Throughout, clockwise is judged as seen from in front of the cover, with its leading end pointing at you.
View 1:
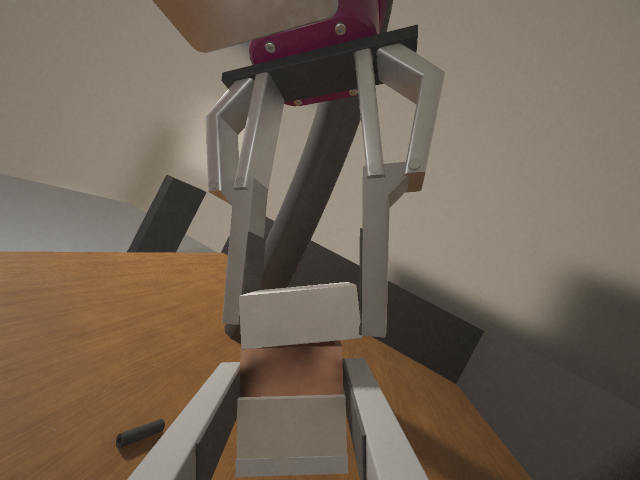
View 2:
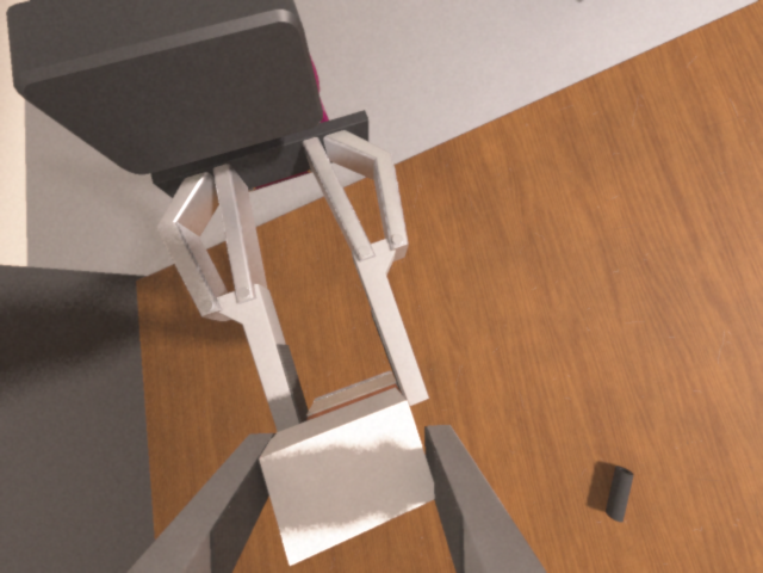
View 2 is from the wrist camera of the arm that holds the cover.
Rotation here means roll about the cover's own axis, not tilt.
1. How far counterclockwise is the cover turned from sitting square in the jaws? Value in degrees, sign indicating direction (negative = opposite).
-17
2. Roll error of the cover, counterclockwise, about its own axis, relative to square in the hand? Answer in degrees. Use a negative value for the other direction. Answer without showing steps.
-17
